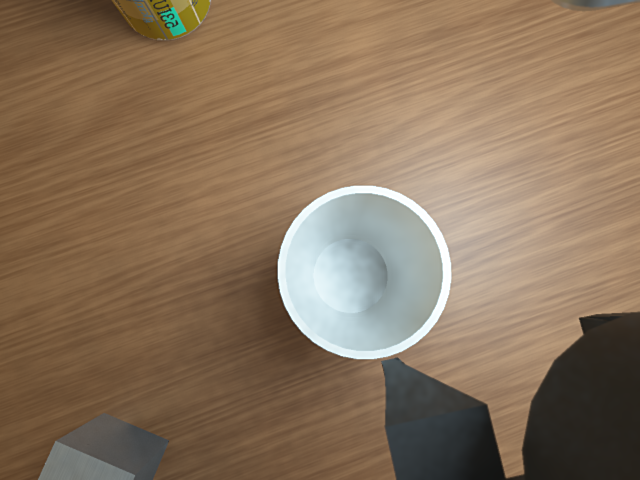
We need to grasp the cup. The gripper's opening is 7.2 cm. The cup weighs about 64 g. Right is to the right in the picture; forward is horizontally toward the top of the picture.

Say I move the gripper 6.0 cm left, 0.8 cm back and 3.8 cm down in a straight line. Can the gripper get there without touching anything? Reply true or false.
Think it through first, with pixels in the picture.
Path of the gripper's tip: (493, 355) to (333, 358)
Height above the table: 11.2 cm to 7.5 cm
After 5.9 cm, a finger hits the cup at (430, 326).
Answer: false
